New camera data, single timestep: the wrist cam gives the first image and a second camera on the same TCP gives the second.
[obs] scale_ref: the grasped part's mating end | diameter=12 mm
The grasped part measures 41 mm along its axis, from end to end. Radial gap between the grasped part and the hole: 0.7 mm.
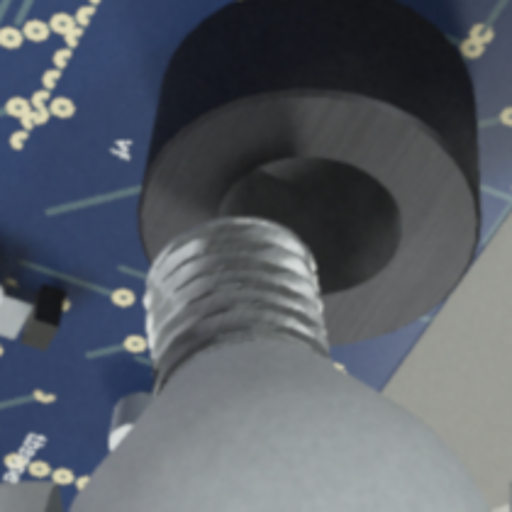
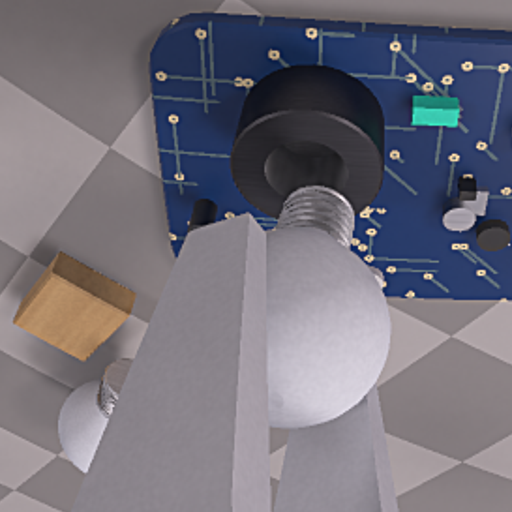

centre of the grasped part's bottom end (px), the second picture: (319, 215)
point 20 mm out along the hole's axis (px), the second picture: (294, 263)
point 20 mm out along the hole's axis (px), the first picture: (293, 451)
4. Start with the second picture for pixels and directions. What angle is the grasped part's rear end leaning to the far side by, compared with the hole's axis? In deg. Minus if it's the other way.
-9
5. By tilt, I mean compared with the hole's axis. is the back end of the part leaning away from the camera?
no
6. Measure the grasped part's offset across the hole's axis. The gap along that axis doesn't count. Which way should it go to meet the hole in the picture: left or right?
Left
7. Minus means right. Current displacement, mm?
-3 mm
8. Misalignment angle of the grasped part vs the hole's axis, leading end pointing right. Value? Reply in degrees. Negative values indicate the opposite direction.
5
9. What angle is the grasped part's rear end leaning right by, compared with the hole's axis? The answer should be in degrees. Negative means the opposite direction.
-5
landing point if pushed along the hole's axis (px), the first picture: (235, 229)
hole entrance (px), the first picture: (310, 228)
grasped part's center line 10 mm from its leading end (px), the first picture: (244, 384)
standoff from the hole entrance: 5 mm
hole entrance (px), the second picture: (306, 172)
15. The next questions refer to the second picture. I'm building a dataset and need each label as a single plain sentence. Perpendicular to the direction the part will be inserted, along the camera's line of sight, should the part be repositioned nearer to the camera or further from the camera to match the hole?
It should be repositioned nearer to the camera.
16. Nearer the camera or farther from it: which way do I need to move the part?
Nearer the camera.
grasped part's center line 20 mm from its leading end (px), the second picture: (297, 292)
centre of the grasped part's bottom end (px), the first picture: (229, 275)
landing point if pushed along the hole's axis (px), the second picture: (321, 195)
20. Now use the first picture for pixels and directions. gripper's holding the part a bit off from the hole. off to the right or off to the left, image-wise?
to the left
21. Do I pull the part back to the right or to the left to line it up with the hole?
right
